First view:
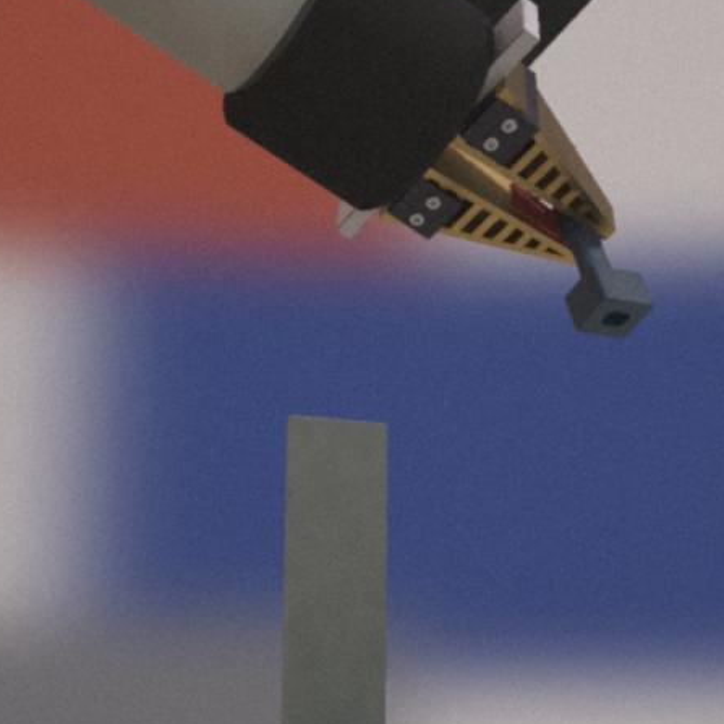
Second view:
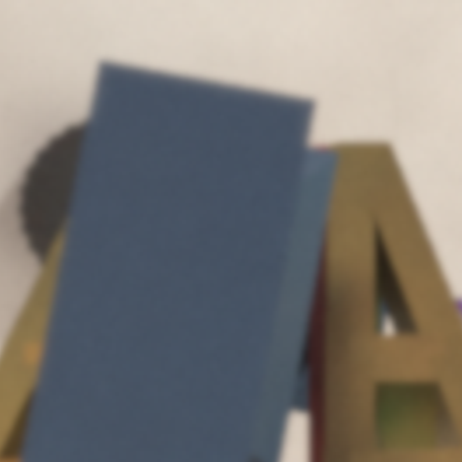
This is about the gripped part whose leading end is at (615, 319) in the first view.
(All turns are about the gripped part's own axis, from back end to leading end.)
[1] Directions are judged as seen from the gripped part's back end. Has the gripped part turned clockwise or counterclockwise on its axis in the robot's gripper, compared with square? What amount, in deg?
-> clockwise, 12°

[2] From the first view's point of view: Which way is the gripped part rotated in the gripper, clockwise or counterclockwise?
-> counterclockwise

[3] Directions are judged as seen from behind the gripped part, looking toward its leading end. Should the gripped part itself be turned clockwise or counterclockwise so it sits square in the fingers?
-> counterclockwise

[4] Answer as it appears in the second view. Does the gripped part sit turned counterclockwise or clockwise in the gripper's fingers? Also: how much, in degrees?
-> clockwise, 12°
